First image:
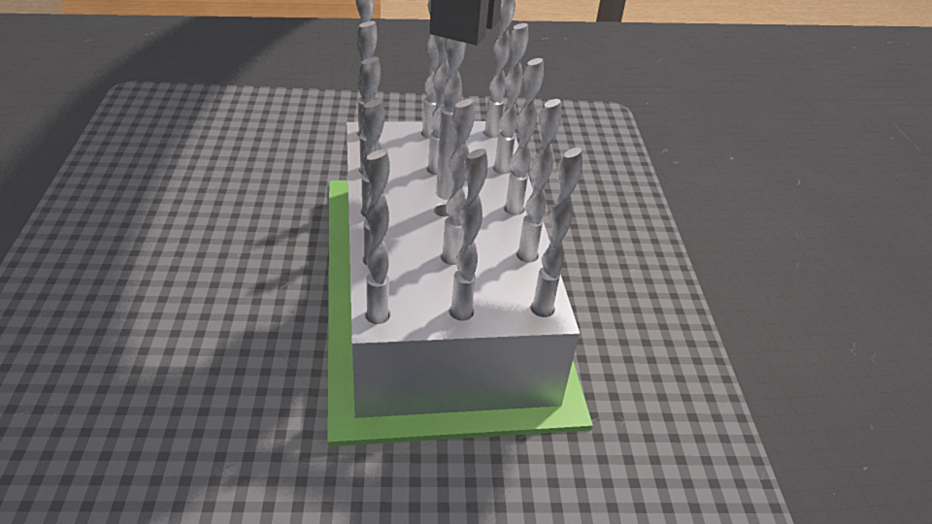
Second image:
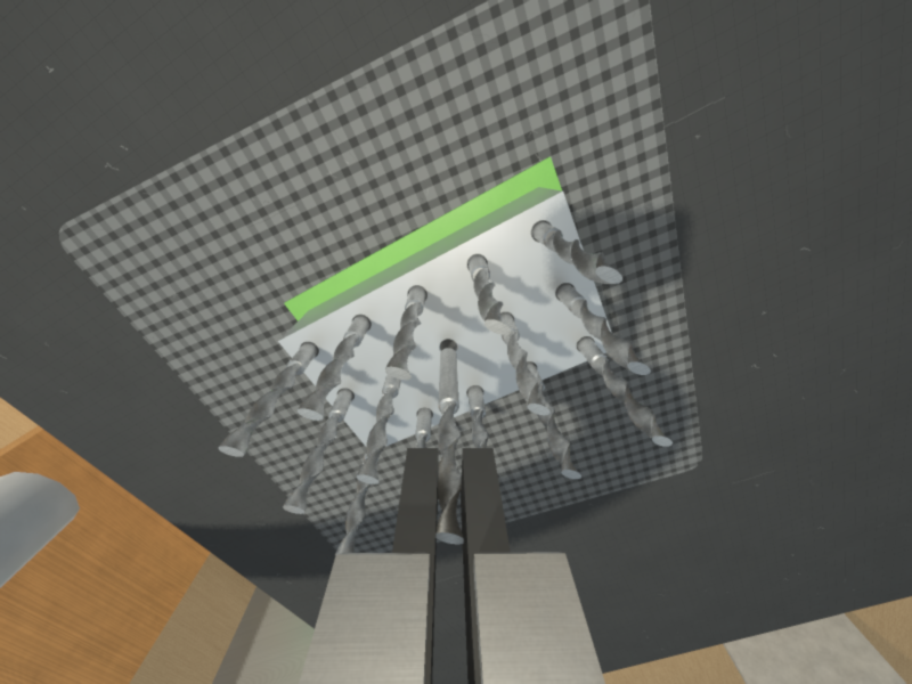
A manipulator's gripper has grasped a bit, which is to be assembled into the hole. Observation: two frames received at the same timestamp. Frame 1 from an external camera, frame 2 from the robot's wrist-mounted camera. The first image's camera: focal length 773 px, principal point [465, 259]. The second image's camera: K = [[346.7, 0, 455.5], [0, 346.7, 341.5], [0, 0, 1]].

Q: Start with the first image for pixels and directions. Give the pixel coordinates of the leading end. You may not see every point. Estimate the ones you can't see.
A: [445, 194]
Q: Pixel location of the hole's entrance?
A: [443, 209]
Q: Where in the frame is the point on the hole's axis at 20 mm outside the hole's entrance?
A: [446, 176]
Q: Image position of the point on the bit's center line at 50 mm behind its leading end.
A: [451, 103]
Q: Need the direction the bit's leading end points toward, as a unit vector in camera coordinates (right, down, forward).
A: [-0.07, 0.75, 0.66]
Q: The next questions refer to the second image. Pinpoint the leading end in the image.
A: [448, 354]
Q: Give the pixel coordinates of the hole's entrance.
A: [448, 347]
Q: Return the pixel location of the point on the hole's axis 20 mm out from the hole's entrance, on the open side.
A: [448, 364]
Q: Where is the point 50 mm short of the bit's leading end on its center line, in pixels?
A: [448, 411]
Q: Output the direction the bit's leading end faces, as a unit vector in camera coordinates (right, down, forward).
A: [-0.02, -0.44, 0.90]
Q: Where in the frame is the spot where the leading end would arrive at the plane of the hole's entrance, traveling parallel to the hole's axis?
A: [448, 346]
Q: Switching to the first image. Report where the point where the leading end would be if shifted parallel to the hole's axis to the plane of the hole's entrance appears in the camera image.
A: [444, 210]
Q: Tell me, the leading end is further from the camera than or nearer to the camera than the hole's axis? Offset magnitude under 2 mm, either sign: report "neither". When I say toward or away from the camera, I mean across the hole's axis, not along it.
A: neither
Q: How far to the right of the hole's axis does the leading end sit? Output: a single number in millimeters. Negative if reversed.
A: +0.2
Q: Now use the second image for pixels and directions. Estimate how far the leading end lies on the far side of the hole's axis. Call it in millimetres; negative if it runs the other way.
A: -0.2
